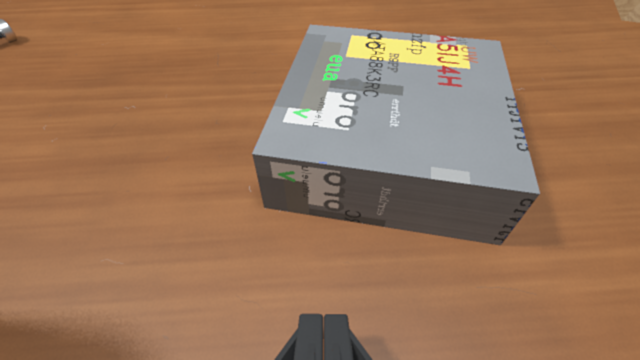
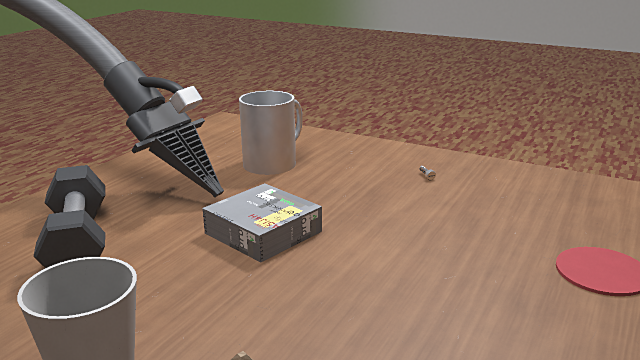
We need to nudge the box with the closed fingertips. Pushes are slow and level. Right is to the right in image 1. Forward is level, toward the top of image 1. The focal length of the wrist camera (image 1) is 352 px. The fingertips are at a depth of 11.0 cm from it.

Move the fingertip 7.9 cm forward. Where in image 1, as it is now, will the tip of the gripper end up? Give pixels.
(321, 147)

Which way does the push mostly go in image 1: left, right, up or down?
up

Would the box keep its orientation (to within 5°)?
No.

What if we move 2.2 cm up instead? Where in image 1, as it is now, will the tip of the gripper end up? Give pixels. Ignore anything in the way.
(323, 298)
